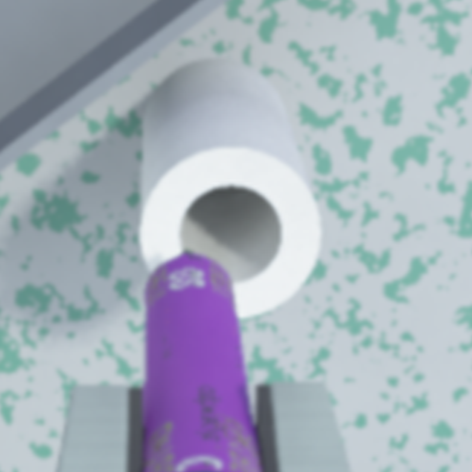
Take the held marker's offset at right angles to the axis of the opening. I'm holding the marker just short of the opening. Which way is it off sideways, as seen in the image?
Left.
